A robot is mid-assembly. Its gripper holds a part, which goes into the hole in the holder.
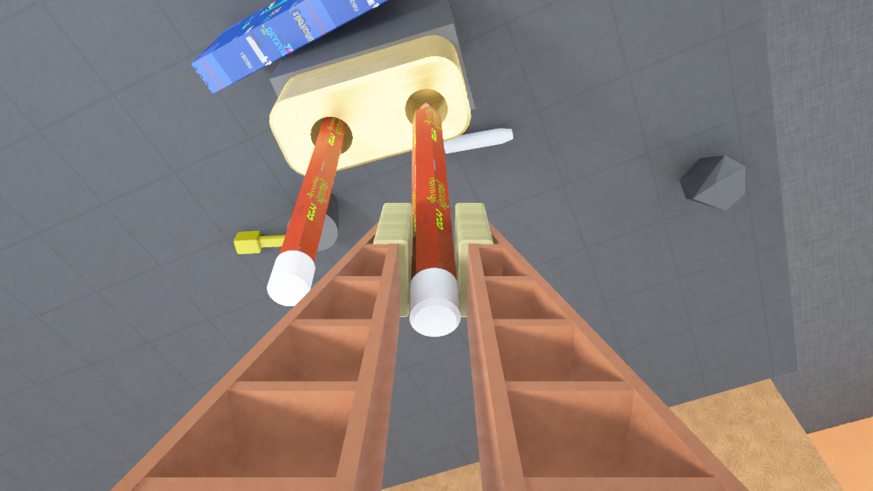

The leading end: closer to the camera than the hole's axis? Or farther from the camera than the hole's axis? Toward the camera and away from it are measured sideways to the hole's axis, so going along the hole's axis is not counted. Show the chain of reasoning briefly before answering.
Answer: Leading end at (425, 104), hole at (426, 109)
Gap along the axis ≈ 1.2 mm
Pushed straight in, it lands at (425, 102)
Its miss has a component of 6.7 px closer to the camera
Scale that way ≈ 2.45 px/mm
Offset = 6.7 / 2.45 = 2.7 mm
Final answer: Closer
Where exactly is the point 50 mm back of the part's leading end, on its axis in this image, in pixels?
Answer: (428, 162)
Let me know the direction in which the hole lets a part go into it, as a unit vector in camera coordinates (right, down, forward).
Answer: [-0.03, -0.57, 0.82]
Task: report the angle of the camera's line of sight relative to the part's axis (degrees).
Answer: 21°
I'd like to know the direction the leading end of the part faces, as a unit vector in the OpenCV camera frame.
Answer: [-0.03, -0.57, 0.82]
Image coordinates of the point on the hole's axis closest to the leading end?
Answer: (426, 110)
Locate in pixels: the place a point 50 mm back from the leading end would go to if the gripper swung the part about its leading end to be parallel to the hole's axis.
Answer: (428, 162)
